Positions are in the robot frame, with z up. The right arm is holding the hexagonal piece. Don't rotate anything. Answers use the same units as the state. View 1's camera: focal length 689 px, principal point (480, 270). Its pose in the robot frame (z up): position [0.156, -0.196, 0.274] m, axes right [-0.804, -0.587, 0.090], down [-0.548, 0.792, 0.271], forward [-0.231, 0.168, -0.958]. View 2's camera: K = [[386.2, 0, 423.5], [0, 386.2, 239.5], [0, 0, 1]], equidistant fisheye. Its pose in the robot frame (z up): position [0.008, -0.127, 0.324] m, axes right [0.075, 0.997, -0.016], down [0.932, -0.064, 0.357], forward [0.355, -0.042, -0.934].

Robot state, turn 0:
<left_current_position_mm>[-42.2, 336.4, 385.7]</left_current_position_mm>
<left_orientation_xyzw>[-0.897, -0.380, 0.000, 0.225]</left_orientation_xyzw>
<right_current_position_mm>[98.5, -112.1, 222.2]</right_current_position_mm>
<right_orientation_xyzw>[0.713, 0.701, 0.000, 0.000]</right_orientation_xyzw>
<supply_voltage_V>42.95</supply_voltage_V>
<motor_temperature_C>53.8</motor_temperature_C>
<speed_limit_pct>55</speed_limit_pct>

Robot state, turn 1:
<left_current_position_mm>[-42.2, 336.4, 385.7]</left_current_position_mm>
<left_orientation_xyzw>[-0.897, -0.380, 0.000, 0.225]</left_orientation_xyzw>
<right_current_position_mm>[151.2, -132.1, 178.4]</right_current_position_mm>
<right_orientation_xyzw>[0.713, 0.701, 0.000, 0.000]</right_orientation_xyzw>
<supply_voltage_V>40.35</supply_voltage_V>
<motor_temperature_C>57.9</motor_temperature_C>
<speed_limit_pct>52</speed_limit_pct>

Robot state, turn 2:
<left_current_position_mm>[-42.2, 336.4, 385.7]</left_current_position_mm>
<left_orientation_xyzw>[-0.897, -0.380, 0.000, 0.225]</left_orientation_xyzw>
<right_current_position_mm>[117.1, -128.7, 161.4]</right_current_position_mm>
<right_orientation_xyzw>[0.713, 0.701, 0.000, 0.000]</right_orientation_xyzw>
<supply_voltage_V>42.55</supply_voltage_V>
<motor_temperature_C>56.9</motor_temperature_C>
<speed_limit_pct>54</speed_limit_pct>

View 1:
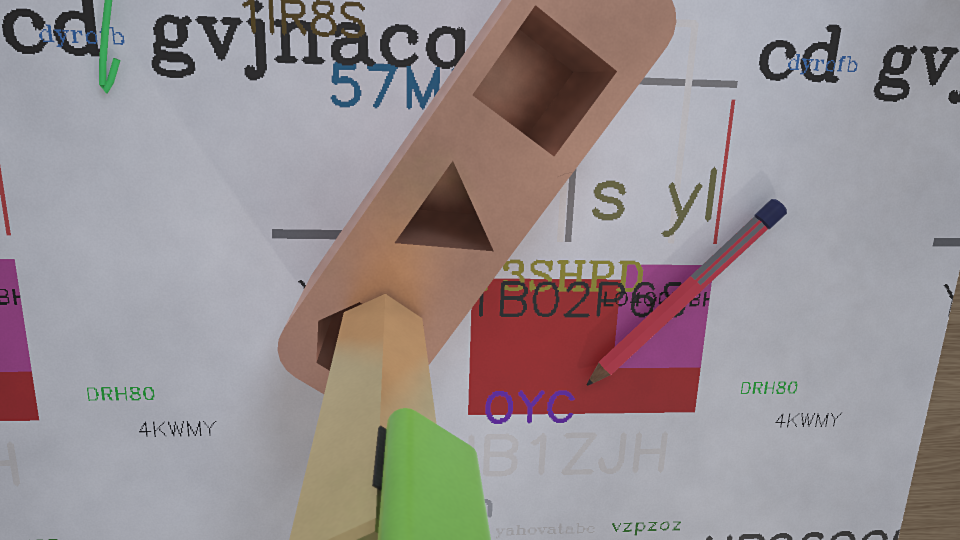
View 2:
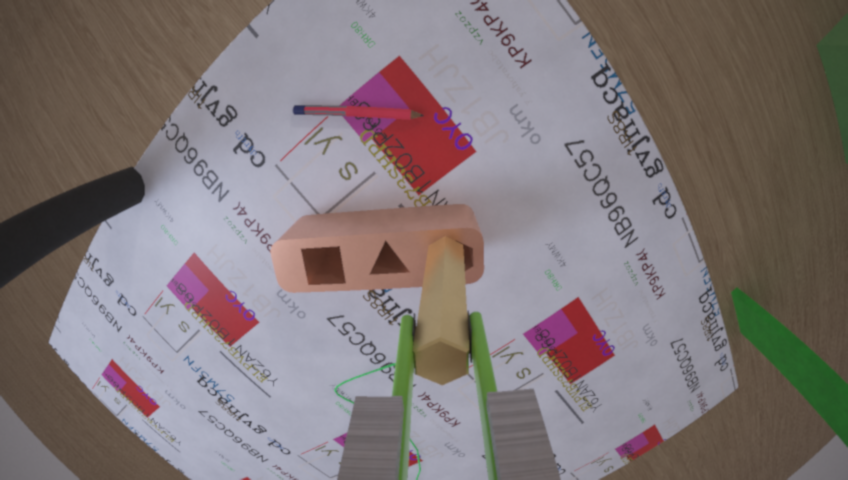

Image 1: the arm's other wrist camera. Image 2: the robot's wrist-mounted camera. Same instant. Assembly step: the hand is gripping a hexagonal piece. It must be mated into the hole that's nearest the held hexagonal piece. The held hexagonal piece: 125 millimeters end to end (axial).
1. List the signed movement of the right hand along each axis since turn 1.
[-34.1, 3.4, -17.0]
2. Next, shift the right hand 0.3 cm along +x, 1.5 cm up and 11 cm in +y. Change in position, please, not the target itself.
[3.0, 110.0, 15.0]
